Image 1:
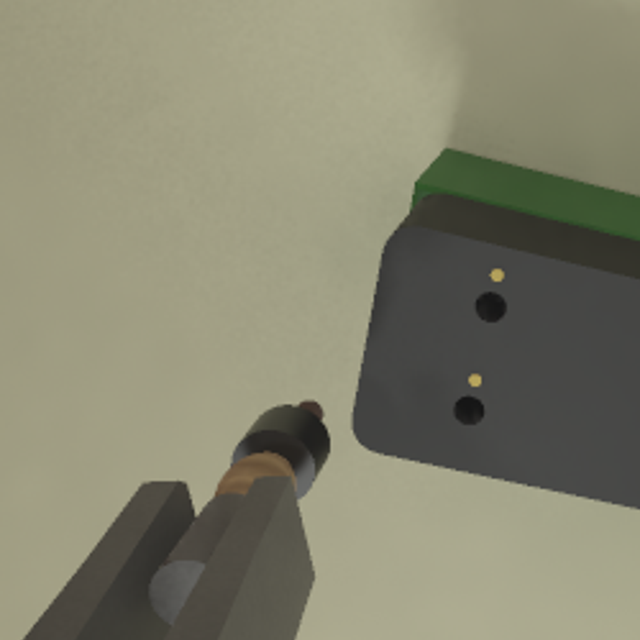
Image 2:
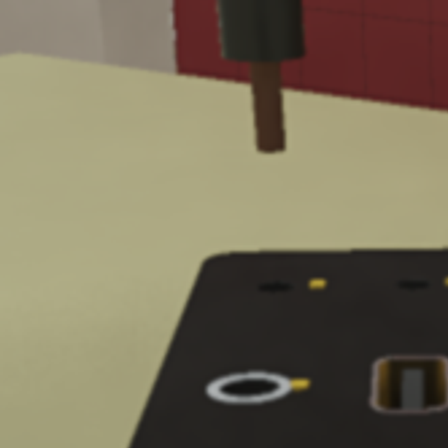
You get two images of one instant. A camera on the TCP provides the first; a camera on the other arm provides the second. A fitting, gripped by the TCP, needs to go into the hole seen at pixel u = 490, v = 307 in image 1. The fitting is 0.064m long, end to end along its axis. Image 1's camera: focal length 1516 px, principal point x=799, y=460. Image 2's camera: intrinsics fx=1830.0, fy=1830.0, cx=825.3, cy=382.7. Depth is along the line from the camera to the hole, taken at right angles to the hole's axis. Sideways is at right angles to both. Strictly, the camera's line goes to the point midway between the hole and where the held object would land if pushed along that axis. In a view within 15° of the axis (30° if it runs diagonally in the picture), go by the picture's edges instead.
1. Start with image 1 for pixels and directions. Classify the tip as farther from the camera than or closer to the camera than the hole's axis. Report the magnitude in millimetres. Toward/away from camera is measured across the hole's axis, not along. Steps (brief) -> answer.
Image 1: tip at x=309, y=412, hole at x=490, y=307
Image 2: tip at x=271, y=150, hole at x=413, y=284
Let g be the gap along the axis, d the offset away from image 1's camera, and s the offset to the right in image 1
s ≈ -15.9 mm
In image 1 it looks 25.0 mm out along the axis: 0.25 g + 0.96 d + 0.12 s = 25.0
In image 2 it looks 19.0 mm out along the axis: 0.96 g + 0.09 d - 0.27 s = 19.0
Solving: g = 13.0 mm, d = 24.6 mm
Final answer: farther, 24.6 mm

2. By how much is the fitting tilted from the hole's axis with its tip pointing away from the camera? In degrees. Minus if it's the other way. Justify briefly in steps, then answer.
Tip at x=309, y=412
20 mm back along its center line: x=279, y=458
If it were straight, that would be at x=279, y=456
The difference has a component of 1.7 px farther from the camera
At about 6.73 px/mm, that's 1.7 / 6.73 = 0.3 mm
Its tail end leans asin(0.3 / 20) = 1° that way, so its tip points closer to the camera
Final answer: -1
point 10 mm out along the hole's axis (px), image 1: x=484, y=322
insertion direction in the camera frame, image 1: [-0.10, -0.33, 0.94]
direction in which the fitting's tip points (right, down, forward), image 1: [-0.09, -0.34, 0.93]
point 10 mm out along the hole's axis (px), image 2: x=411, y=210
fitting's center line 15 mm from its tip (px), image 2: x=263, y=42
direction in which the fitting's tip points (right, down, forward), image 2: [-0.03, 0.94, 0.34]
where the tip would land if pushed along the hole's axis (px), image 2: x=277, y=241
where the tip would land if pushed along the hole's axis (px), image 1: x=326, y=387

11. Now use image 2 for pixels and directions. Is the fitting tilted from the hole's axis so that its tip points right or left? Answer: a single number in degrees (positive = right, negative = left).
1
